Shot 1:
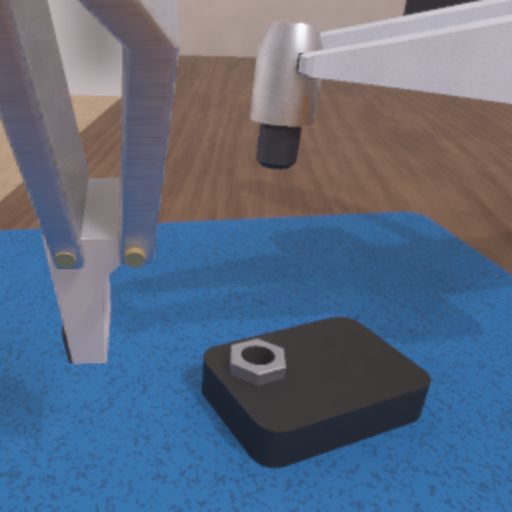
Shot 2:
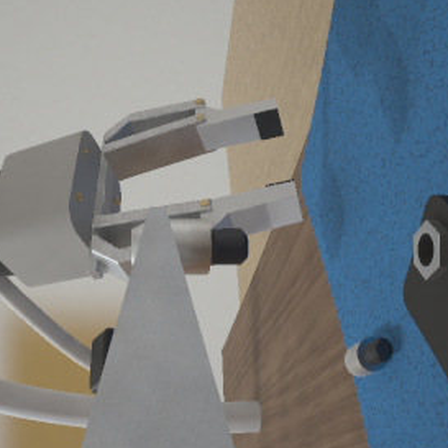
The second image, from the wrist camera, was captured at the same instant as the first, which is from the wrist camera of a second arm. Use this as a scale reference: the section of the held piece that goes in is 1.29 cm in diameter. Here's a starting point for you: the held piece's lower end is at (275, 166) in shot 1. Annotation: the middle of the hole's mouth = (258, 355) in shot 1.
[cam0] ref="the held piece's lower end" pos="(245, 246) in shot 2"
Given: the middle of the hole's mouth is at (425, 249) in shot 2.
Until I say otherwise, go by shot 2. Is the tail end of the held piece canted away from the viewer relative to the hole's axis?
No

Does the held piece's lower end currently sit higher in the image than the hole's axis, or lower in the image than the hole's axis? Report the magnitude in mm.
1 mm higher

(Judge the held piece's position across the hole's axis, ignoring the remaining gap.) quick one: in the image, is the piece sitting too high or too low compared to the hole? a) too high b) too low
a
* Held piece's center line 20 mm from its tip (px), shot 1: (284, 99)
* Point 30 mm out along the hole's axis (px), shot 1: (265, 285)
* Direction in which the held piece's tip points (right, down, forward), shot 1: [-0.05, 0.88, 0.47]
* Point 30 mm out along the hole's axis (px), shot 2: (357, 250)
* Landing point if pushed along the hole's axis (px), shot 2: (425, 246)
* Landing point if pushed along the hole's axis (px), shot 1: (255, 353)
